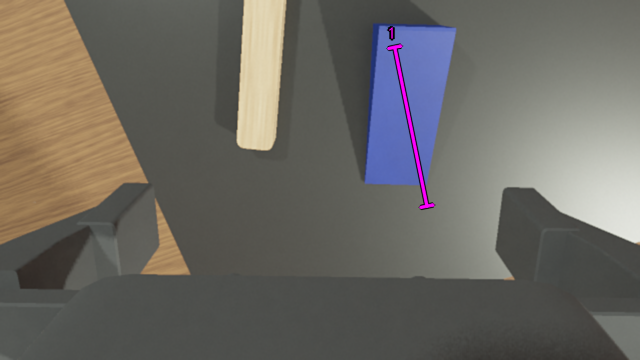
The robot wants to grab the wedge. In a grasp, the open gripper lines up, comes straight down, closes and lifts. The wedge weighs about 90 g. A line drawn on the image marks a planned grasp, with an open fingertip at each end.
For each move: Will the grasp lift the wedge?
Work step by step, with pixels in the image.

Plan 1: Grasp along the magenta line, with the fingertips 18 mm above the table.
Open fingertips: (394, 47) and (426, 206)
Way in: a finger hits the wedge at (415, 29).
Answer: No
